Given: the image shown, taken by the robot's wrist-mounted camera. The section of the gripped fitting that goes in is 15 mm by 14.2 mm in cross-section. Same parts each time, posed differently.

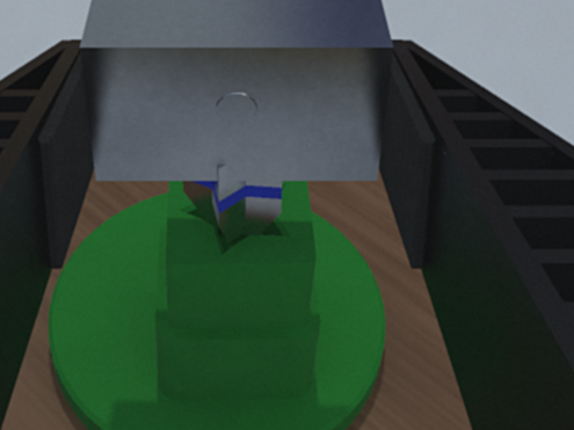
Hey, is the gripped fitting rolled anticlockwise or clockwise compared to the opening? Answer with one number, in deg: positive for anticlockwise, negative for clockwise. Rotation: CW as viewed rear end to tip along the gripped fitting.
-1.6
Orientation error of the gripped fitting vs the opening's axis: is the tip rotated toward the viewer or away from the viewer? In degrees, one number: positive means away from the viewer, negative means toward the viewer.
-3.1
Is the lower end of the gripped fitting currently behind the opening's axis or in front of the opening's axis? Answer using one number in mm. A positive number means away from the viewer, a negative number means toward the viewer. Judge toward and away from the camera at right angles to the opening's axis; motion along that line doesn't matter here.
-4
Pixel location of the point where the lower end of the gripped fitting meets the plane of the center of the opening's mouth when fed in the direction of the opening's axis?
[236, 229]

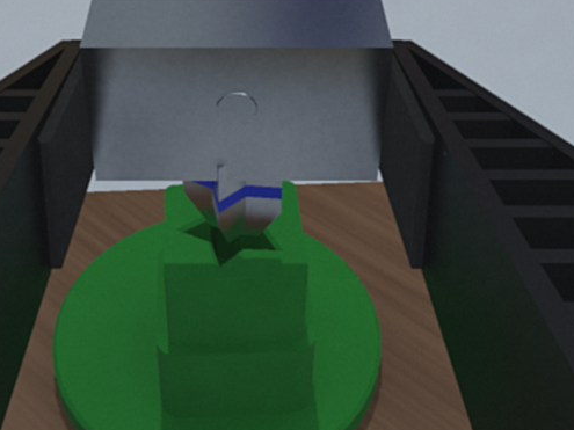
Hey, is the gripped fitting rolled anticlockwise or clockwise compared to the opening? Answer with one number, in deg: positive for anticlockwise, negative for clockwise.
-3.0
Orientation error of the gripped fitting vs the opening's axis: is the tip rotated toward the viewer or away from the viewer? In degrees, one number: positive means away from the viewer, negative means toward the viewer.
0.0
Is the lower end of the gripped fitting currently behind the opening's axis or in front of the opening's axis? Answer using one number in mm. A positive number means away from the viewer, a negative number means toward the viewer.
-7
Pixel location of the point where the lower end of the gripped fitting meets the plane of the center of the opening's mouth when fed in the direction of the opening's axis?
[236, 257]

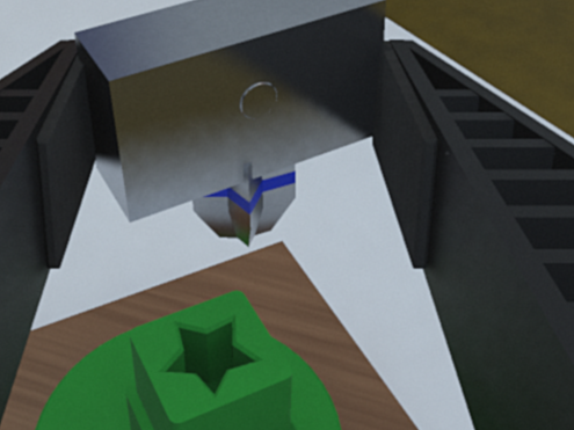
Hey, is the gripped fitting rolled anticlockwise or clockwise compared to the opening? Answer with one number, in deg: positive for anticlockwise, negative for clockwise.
1.1
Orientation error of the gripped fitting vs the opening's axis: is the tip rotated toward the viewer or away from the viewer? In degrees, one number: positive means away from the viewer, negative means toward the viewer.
-2.2
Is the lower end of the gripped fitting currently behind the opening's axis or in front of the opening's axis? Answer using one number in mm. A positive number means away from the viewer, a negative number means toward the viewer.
-2
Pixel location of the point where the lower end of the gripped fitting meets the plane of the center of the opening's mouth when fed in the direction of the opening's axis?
[245, 361]

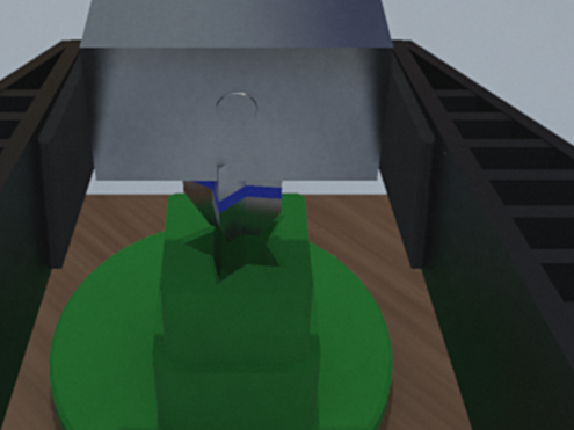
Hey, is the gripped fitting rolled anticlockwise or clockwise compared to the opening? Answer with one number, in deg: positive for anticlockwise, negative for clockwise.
0.0
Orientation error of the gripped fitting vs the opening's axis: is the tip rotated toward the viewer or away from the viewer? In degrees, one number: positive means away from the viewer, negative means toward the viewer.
0.0
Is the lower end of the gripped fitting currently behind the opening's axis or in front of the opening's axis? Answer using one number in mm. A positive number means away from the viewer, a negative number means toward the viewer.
0
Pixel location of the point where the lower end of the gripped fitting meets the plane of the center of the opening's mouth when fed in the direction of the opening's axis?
[236, 240]

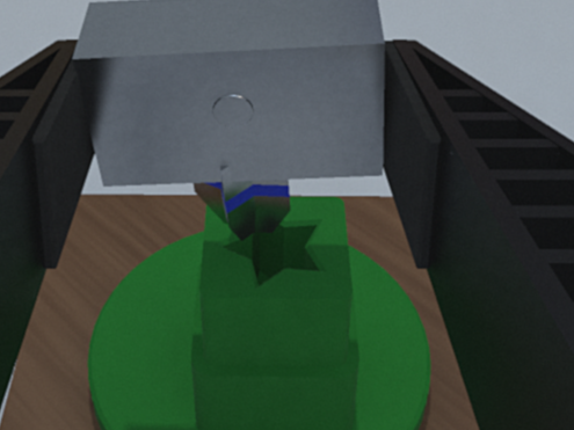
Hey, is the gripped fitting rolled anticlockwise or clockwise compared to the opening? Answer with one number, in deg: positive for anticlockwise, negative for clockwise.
-0.4
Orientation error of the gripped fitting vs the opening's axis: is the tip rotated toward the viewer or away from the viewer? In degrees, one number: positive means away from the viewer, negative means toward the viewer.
1.2
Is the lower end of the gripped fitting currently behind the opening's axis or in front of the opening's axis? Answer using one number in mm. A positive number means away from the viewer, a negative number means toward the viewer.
1
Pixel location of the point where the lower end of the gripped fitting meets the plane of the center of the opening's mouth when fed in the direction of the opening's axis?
[250, 240]

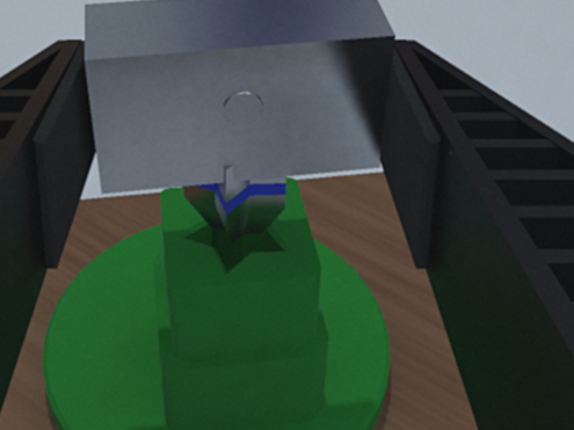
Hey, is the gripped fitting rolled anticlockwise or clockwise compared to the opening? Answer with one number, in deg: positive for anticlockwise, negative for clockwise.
0.0
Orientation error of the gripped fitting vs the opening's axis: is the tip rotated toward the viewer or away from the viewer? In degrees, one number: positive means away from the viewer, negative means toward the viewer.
0.0
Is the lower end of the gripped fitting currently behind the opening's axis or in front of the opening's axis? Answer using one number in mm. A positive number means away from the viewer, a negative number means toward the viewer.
0
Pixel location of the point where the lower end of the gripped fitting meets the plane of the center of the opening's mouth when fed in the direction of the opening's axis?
[237, 229]

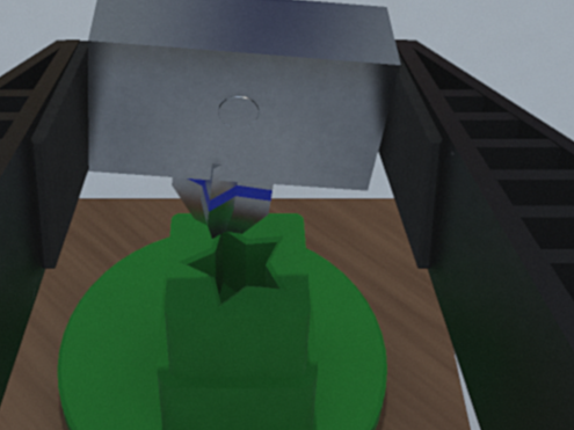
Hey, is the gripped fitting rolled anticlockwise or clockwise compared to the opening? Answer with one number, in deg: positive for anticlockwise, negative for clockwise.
0.0
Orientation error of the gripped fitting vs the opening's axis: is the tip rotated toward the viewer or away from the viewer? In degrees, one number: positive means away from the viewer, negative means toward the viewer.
-0.3
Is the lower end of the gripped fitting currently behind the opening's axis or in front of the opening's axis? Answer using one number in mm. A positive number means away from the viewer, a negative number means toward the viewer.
-1
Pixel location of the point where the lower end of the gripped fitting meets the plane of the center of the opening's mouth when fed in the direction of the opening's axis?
[221, 265]

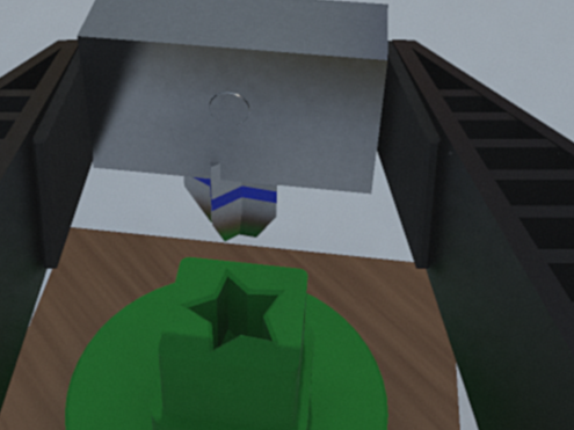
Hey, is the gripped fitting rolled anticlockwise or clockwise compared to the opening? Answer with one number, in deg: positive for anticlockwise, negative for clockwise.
0.0
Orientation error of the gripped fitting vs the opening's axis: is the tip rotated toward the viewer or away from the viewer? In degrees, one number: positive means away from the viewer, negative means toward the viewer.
0.1
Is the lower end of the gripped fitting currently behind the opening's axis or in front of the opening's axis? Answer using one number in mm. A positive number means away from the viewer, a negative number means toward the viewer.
0
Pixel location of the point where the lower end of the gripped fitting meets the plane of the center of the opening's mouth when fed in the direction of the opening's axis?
[236, 311]
